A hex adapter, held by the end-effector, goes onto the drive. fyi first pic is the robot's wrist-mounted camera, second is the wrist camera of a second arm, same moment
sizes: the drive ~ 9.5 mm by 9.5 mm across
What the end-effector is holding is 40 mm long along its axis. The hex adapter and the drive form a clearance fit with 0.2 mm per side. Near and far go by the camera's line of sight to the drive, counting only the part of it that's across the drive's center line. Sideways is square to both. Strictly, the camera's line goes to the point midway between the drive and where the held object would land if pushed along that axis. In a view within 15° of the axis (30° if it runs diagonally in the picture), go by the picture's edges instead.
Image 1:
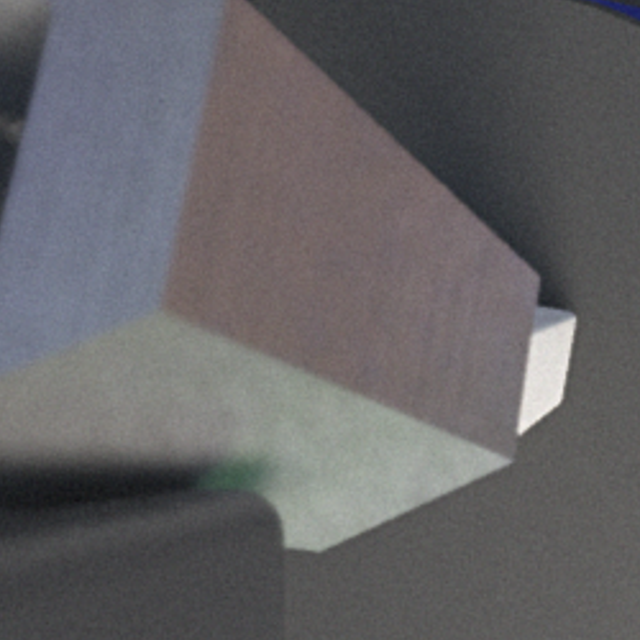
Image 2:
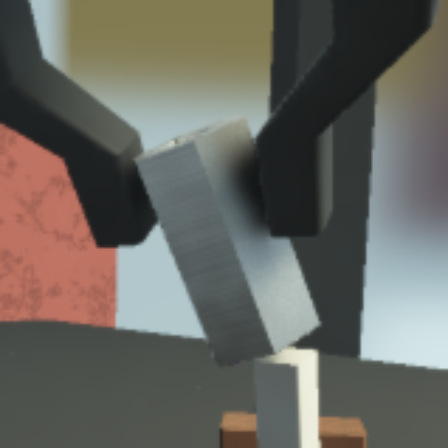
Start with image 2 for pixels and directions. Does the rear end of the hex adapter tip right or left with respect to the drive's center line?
Left

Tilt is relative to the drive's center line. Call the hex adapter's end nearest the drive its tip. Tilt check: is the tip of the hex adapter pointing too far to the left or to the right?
right

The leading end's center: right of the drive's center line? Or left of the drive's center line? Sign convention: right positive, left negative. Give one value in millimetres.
-4

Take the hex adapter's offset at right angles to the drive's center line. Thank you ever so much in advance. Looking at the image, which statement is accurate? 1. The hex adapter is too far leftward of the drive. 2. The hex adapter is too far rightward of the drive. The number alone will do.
1

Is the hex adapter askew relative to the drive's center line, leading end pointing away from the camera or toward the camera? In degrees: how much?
Away, 2°

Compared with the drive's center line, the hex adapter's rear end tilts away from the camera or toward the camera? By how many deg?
Toward, 2°

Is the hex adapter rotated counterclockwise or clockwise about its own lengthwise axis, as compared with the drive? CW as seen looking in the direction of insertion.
Counterclockwise

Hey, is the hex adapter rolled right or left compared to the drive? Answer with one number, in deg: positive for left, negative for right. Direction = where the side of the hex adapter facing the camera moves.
-5

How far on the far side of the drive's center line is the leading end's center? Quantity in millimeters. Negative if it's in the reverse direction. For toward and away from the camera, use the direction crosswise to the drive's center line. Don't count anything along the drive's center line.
1
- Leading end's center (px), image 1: (355, 358)
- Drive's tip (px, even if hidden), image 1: (379, 413)
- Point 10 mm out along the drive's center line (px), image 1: (329, 435)
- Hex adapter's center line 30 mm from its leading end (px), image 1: (48, 209)
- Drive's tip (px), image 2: (285, 355)
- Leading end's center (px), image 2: (264, 339)
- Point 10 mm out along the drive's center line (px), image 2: (283, 304)
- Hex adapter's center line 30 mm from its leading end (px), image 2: (207, 190)
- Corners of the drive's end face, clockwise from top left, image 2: (251, 360), (272, 346), (317, 350), (298, 364)
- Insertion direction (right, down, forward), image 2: [0.06, 0.94, 0.34]
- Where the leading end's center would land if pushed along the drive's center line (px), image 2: (265, 355)
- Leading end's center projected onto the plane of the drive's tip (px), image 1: (370, 354)

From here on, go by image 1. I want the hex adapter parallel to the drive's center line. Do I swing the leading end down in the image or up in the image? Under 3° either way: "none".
Up

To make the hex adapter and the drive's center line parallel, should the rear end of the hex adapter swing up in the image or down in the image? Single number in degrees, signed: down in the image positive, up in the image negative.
18
